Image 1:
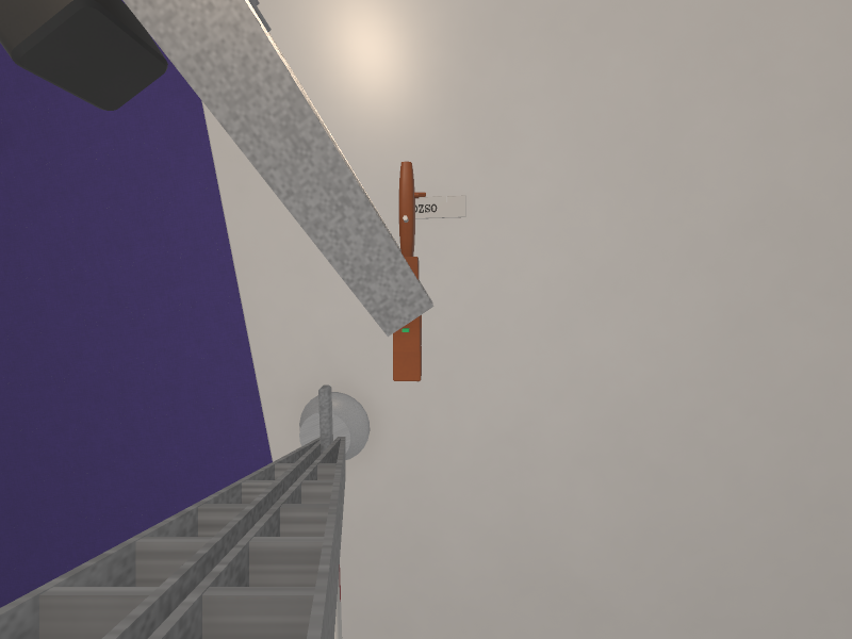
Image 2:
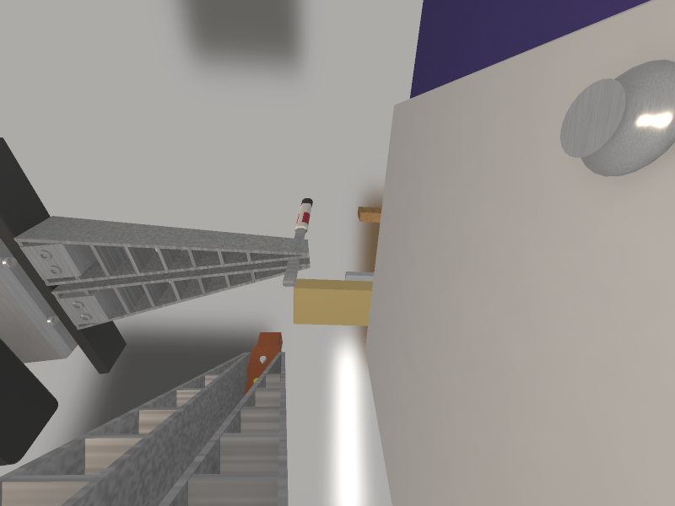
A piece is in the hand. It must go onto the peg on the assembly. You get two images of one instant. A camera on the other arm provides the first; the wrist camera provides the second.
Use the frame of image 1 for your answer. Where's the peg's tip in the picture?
[324, 386]
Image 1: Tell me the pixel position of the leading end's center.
[408, 377]
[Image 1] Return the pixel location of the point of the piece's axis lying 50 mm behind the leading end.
[407, 202]
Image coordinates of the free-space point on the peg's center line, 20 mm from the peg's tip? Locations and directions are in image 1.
[322, 325]
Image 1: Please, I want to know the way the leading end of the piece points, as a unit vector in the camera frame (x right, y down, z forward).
[0.00, 0.99, 0.12]
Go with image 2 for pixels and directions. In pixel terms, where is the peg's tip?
[288, 284]
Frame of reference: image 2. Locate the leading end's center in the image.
[271, 337]
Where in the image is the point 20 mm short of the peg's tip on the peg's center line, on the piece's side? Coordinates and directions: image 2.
[281, 314]
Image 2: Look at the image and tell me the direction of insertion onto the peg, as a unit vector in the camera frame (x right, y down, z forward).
[0.00, -0.54, 0.84]
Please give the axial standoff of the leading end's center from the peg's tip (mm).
5.9 mm
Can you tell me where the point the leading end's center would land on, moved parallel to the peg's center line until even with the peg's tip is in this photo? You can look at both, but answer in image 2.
[273, 328]
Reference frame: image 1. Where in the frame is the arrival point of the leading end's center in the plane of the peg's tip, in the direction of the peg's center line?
[408, 396]
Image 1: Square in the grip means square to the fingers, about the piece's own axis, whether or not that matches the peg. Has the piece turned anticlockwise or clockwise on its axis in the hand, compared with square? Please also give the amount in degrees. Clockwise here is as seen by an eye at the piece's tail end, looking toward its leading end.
0°
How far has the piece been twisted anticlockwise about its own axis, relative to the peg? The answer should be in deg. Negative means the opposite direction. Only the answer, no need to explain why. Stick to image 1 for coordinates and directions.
-1
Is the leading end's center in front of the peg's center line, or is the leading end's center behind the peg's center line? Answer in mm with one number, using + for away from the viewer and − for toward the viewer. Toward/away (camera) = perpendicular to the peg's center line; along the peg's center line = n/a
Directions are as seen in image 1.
-15.4
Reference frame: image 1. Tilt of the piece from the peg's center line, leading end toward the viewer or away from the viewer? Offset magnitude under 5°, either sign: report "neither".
neither
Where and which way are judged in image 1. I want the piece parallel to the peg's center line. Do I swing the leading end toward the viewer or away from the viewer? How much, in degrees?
0°
